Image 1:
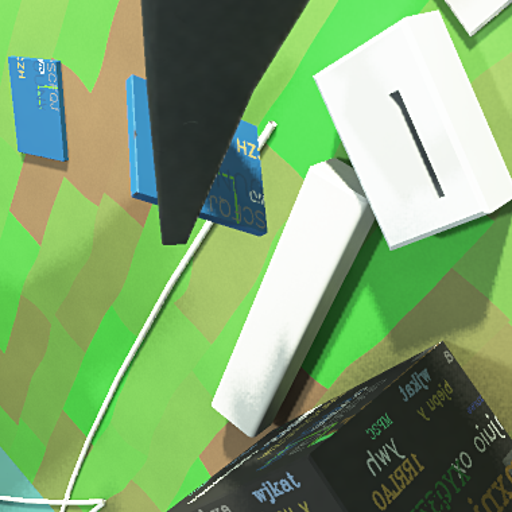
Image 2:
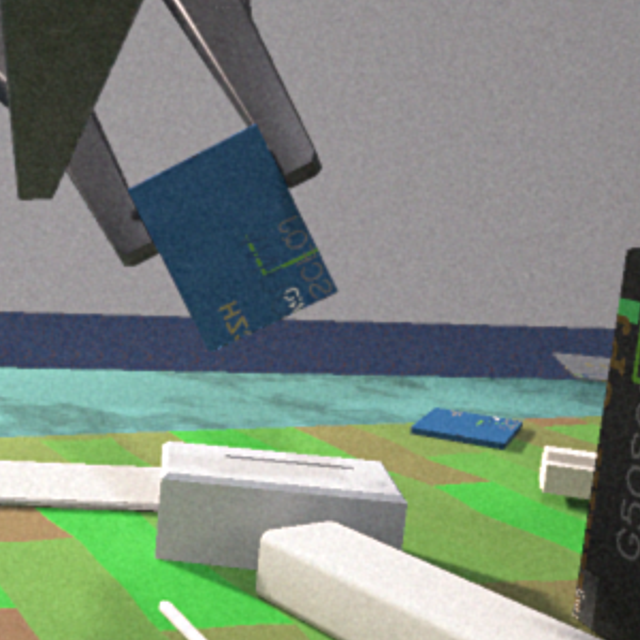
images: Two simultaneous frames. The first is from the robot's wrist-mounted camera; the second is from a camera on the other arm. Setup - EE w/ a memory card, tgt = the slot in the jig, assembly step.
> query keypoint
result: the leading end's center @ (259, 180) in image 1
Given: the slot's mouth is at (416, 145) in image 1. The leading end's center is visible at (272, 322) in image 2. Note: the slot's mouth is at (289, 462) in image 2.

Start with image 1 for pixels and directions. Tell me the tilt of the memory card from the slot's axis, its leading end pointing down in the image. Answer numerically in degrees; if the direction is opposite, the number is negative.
30.4
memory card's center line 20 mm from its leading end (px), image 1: (182, 153)
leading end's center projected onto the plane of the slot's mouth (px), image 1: (334, 150)
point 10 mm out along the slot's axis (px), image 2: (294, 411)
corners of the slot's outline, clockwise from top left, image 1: (388, 94), (398, 89), (445, 196), (435, 200)
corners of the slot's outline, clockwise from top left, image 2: (224, 454), (354, 466), (356, 470), (225, 457)
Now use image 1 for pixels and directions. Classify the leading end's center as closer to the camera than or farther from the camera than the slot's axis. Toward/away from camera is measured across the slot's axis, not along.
farther
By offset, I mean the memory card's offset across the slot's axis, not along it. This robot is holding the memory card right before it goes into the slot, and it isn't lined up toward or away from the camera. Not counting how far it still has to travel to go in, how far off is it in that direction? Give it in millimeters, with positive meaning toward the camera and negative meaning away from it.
-18 mm
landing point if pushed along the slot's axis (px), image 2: (257, 485)
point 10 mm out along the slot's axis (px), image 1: (394, 155)
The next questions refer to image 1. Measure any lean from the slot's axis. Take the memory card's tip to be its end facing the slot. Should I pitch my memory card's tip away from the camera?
Yes.
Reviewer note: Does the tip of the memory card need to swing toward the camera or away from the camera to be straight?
The tip needs to swing 2.8° away from the camera.
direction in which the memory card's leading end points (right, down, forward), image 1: [0.81, 0.14, 0.57]
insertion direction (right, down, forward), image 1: [0.68, -0.37, 0.63]
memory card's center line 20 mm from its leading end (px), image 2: (221, 219)
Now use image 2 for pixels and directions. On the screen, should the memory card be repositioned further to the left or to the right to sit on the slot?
It should be repositioned further to the right.
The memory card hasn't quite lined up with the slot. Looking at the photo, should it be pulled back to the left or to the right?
It should be pulled back to the right.
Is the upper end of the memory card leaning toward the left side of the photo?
Yes
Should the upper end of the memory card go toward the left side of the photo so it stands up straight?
No
